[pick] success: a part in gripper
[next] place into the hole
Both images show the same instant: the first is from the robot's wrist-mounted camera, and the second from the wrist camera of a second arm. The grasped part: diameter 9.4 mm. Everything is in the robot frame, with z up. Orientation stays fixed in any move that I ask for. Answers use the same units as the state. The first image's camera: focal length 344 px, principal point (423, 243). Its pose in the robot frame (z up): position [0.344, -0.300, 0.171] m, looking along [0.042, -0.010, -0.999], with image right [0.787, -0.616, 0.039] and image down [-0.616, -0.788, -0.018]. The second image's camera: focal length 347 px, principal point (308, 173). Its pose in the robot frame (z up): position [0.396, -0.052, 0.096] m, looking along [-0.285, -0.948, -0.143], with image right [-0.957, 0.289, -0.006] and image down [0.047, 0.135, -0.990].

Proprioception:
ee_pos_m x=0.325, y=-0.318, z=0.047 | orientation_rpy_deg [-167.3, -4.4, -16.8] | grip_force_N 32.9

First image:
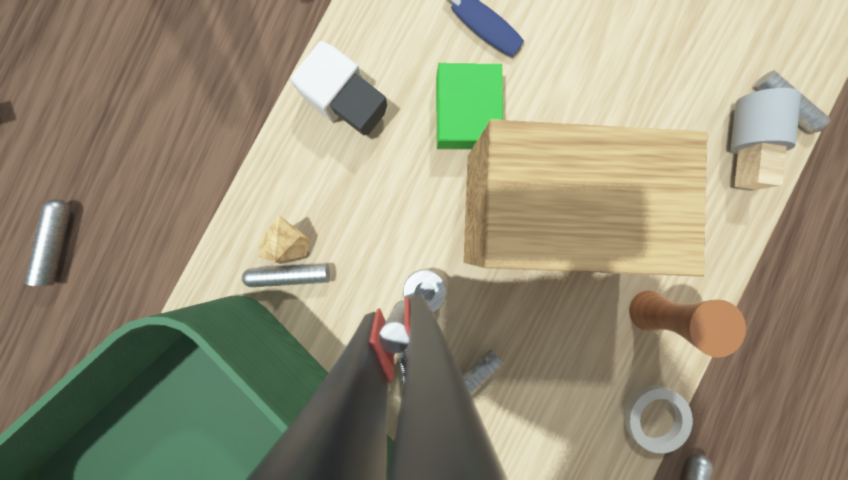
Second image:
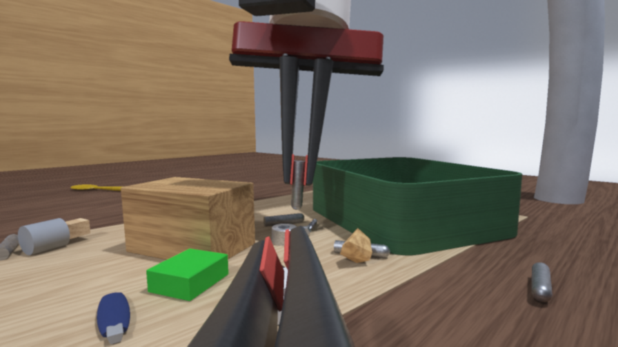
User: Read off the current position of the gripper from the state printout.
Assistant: x=0.325, y=-0.318, z=0.047
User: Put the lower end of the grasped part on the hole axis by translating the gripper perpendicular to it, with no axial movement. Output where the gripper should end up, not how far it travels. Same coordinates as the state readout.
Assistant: x=0.335, y=-0.319, z=0.047
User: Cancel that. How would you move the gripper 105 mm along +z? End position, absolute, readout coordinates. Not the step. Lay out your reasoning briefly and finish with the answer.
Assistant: Now at x=0.325, y=-0.318, z=0.047
Move by x=0.000, y=0.000, z=0.105
x: 0.325 + 0.000 = 0.325
y: -0.318 + 0.000 = -0.318
z: 0.047 + 0.105 = 0.152
Answer: x=0.325, y=-0.318, z=0.152
